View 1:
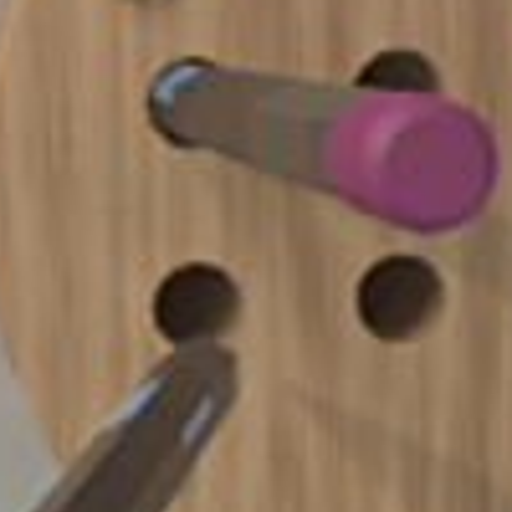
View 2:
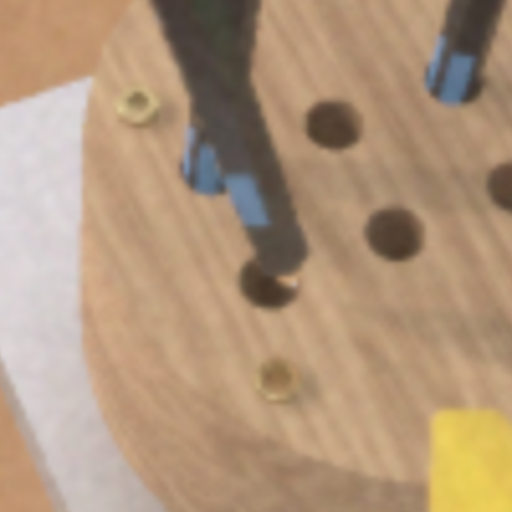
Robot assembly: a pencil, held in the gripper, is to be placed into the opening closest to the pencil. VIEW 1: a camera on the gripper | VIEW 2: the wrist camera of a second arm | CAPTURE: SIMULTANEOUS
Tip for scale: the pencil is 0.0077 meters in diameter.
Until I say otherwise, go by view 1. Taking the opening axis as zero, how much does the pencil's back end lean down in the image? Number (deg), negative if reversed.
3
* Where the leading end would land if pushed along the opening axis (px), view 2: (289, 300)
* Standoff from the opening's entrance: 0.005 m
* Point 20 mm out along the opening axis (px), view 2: (282, 210)
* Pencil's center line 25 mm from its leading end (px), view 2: (268, 219)
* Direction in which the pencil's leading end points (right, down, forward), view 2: [0.19, 0.33, 0.92]
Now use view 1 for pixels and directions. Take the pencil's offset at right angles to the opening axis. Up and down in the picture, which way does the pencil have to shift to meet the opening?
Up
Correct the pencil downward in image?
No
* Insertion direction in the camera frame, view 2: [-0.03, 0.47, 0.88]
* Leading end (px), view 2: (292, 283)
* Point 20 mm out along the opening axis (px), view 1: (225, 331)
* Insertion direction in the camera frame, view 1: [0.00, -0.15, 0.99]
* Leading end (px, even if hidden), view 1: (218, 351)
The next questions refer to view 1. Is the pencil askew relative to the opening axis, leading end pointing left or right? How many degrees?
Right, 15°
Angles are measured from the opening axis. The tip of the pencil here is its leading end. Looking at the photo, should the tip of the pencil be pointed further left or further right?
It should be pointed further left.
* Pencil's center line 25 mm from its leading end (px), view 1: (182, 401)
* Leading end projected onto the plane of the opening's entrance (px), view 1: (212, 344)
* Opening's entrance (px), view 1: (197, 307)
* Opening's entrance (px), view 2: (269, 281)
